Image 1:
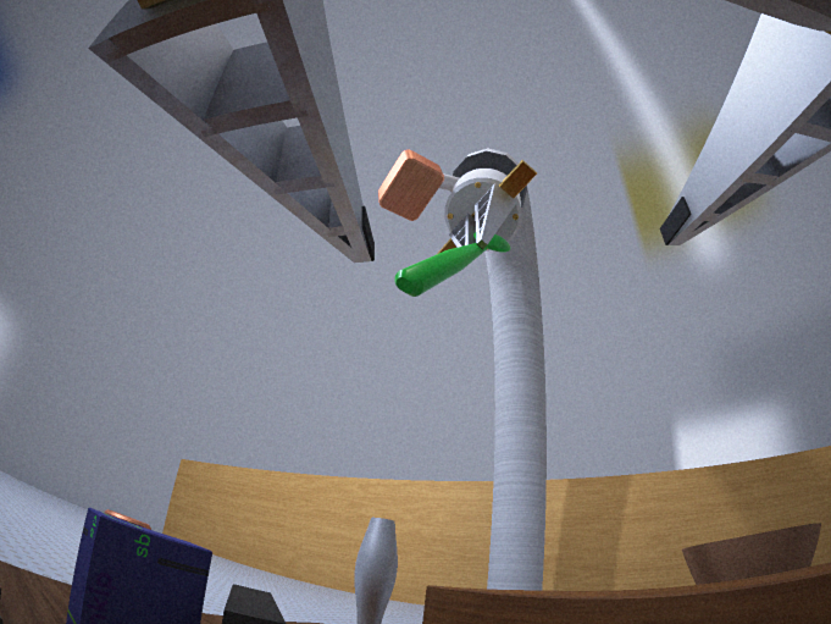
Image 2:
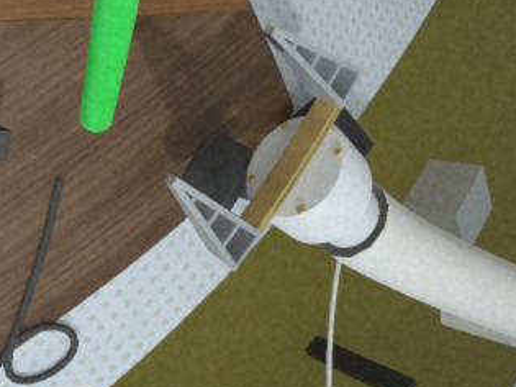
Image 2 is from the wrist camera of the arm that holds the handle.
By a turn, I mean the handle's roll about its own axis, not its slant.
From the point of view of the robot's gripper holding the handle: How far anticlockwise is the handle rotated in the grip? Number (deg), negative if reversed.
-17
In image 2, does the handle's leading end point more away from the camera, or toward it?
Away
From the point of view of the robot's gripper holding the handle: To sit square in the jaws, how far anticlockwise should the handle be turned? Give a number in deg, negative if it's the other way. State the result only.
17
